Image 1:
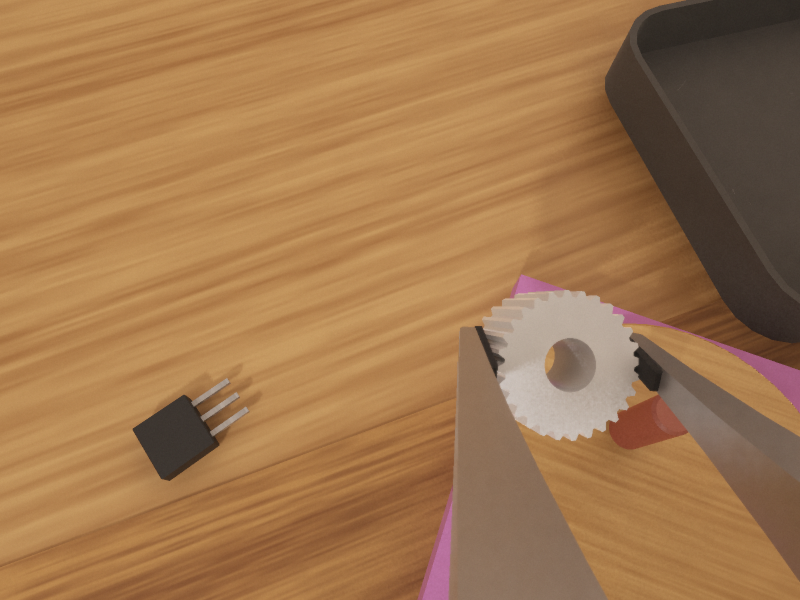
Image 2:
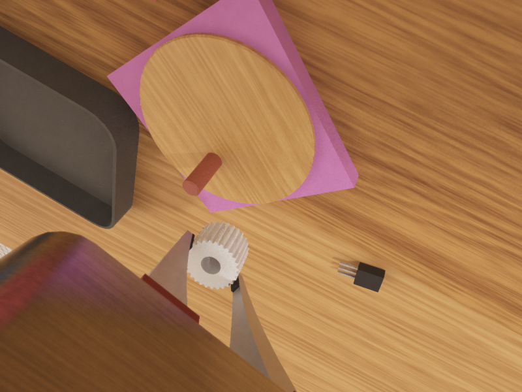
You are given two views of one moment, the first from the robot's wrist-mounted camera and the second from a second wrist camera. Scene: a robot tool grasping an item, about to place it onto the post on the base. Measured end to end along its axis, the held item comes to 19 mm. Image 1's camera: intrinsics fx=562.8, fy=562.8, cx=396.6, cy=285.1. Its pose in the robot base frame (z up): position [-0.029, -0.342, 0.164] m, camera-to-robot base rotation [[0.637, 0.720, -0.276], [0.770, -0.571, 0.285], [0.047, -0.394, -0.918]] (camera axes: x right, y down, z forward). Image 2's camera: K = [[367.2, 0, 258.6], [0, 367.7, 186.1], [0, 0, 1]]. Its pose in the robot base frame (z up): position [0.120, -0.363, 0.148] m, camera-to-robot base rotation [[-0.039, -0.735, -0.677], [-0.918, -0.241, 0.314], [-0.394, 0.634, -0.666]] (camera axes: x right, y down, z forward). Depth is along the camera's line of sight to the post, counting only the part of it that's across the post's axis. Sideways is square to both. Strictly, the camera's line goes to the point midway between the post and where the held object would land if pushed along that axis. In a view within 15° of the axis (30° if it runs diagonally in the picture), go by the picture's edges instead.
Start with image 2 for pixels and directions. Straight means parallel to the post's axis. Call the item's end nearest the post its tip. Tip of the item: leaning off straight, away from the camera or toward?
Away
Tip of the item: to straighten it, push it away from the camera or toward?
Toward
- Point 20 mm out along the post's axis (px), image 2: (167, 216)
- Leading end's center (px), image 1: (532, 355)
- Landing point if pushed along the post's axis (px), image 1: (526, 362)
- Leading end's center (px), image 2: (223, 244)
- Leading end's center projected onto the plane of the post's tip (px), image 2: (227, 237)
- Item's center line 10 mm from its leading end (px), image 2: (217, 255)
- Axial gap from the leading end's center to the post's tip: 5.4 mm
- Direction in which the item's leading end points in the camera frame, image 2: [0.23, -0.38, 0.90]
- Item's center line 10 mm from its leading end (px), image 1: (550, 360)
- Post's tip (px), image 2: (190, 189)
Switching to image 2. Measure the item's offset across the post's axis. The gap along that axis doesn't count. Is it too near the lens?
No
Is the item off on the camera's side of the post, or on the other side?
the other side
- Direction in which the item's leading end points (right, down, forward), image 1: [-0.13, 0.03, 0.99]
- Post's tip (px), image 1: (674, 412)
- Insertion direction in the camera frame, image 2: [0.39, -0.63, 0.67]
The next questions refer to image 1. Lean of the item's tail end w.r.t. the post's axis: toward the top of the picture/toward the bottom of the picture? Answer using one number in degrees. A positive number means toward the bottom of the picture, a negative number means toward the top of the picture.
+21
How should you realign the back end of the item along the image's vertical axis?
Tilt it up
